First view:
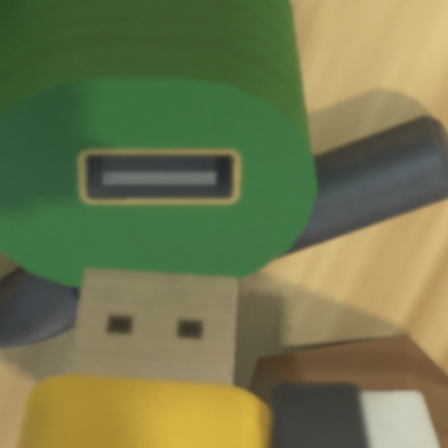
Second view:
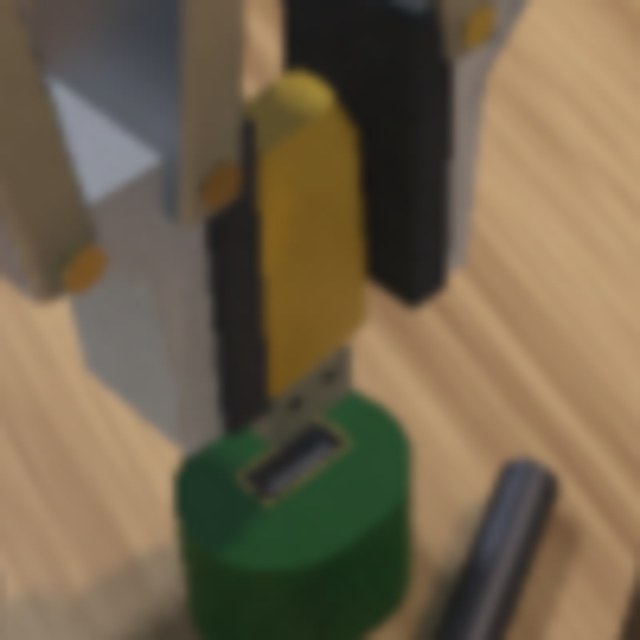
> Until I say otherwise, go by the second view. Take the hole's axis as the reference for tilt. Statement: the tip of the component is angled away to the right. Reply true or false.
true

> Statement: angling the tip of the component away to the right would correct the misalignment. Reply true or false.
false

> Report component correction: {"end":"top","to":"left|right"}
{"end":"top","to":"right"}

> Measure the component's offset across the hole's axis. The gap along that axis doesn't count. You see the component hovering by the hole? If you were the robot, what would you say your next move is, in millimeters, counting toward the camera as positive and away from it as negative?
-1.6 mm

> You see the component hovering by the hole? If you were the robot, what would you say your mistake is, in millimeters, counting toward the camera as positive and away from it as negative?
+1.6 mm

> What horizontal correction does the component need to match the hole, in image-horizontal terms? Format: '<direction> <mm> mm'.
left 1.4 mm

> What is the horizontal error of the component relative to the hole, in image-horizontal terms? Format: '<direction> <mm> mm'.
right 1.4 mm

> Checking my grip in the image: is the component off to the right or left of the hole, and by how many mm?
Right, 1.4 mm

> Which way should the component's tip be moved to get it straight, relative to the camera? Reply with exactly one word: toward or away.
toward

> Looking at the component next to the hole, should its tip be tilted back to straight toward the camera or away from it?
Its tip should be tilted back toward the camera.

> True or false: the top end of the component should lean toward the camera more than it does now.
False
